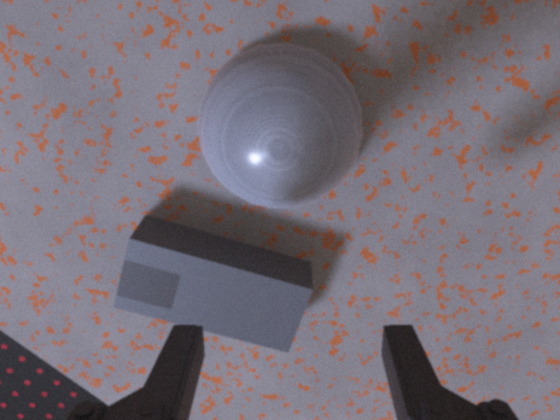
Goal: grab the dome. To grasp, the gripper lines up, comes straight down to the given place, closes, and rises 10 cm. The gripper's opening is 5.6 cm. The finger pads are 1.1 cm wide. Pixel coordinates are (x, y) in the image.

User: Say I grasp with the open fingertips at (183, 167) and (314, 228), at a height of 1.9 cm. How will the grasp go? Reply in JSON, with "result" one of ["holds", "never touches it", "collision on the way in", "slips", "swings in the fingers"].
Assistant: {"result": "slips"}
